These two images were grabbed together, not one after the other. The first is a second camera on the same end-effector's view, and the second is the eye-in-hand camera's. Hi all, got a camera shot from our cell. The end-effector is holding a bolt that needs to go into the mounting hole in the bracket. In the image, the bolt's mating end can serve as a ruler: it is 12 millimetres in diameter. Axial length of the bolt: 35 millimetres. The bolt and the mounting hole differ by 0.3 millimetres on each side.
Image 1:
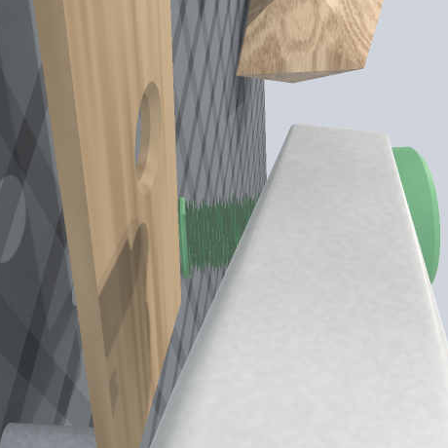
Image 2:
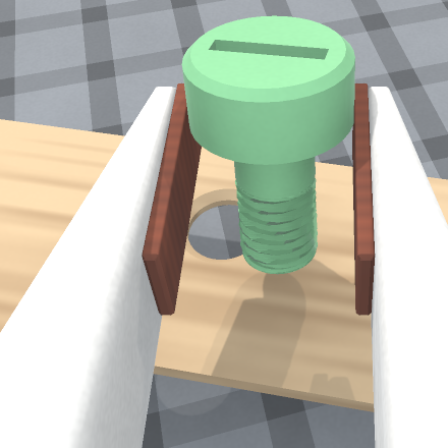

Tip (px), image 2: (279, 249)
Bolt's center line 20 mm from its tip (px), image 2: (273, 143)
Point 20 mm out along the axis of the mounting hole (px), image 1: (293, 151)
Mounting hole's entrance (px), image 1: (149, 138)
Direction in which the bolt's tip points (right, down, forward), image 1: [-0.97, 0.06, -0.24]
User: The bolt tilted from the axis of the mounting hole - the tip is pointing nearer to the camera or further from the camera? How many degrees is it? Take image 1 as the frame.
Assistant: Nearer, 8°
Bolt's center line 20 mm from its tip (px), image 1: (321, 228)
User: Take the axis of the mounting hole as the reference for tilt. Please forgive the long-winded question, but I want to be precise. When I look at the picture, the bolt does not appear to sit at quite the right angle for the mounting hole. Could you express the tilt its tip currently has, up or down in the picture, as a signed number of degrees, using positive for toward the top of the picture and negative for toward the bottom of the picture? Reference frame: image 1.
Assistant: -8°
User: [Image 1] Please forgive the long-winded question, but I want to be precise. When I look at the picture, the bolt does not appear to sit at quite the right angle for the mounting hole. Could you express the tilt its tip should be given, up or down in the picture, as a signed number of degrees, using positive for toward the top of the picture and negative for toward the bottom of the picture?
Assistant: +8°
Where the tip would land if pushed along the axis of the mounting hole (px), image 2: (281, 269)
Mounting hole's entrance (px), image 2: (224, 224)
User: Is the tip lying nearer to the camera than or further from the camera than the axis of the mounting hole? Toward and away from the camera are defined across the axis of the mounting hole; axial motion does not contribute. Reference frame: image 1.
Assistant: Further
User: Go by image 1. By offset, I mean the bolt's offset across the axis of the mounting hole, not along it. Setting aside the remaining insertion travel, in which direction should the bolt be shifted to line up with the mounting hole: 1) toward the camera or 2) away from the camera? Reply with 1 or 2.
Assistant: 1
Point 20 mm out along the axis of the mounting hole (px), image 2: (210, 142)
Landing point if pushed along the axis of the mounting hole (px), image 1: (141, 234)
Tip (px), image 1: (180, 238)
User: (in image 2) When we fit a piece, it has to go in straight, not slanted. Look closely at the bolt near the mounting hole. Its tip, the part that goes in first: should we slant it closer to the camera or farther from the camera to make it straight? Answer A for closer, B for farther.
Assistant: B
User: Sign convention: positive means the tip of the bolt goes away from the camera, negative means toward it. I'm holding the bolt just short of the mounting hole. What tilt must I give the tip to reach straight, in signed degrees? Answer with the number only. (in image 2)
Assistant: 12
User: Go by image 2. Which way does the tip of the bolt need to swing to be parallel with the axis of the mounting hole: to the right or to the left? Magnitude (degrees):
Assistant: Right, 2°
